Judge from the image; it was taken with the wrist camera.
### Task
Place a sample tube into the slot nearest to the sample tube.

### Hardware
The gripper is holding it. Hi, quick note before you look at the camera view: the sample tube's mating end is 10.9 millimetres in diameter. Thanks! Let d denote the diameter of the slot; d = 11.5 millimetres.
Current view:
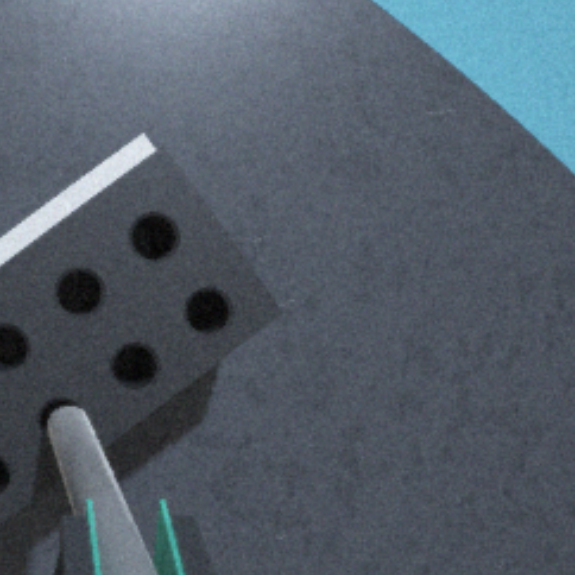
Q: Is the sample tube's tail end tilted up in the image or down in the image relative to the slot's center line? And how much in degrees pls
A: Down, 13 degrees

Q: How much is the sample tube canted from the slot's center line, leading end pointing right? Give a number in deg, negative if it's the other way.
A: -6

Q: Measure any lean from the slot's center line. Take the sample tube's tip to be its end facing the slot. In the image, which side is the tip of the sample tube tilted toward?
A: Left

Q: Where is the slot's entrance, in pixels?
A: [61, 423]

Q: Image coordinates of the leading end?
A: [67, 424]

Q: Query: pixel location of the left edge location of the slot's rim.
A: [39, 423]

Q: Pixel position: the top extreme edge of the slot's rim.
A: [61, 402]

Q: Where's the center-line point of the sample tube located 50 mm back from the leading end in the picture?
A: [103, 519]

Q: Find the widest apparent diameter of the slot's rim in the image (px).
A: 44 px

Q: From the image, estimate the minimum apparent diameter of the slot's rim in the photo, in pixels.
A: 43 px

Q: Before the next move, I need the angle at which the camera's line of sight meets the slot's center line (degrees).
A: 10 degrees
